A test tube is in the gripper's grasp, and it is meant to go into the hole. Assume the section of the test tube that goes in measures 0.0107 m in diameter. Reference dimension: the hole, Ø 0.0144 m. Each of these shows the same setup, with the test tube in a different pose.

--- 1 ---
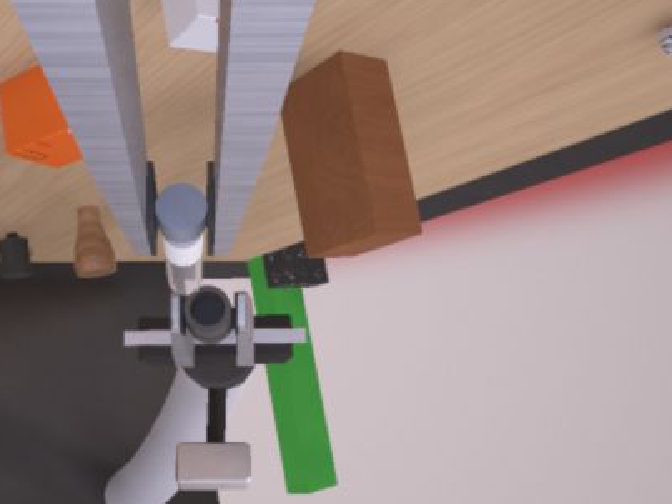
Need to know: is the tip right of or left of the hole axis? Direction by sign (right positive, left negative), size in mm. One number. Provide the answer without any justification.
-5.0
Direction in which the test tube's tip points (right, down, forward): [-0.02, 0.33, 0.94]

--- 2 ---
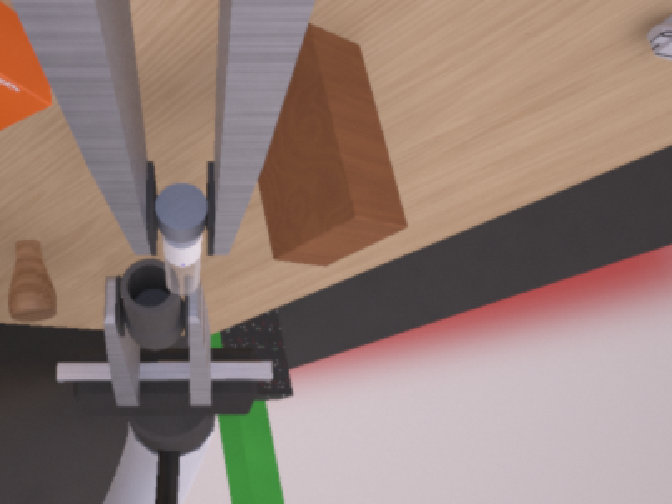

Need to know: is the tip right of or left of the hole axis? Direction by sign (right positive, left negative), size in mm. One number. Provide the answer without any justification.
10.7
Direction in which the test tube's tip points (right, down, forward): [-0.03, 0.33, 0.94]

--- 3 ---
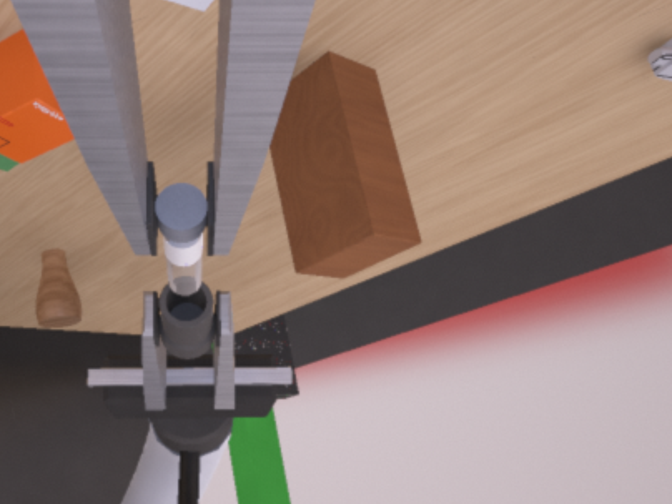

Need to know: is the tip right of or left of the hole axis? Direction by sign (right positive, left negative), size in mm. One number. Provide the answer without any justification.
0.0
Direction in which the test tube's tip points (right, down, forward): [-0.02, 0.33, 0.94]

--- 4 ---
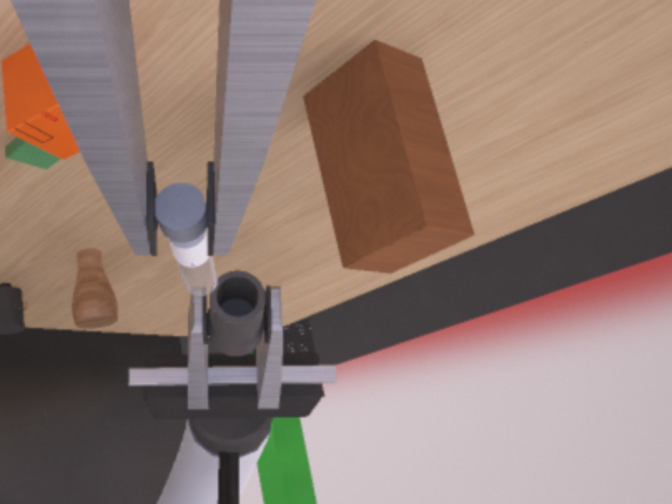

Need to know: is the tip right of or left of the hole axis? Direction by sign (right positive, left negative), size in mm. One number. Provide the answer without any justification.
-12.0
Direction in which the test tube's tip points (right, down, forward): [0.08, 0.34, 0.94]
